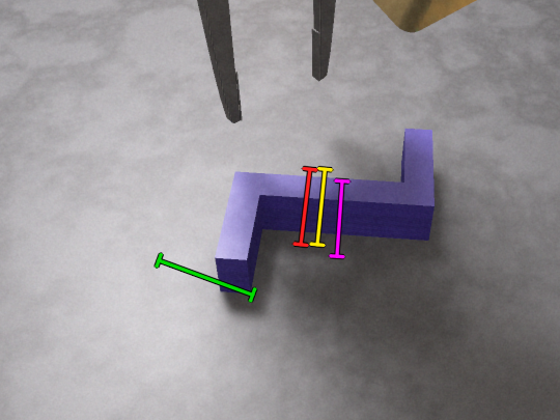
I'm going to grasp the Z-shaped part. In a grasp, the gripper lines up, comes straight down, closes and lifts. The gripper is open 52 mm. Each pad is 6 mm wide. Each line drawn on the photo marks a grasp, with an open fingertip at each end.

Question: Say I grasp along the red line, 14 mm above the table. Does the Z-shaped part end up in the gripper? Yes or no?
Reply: Yes
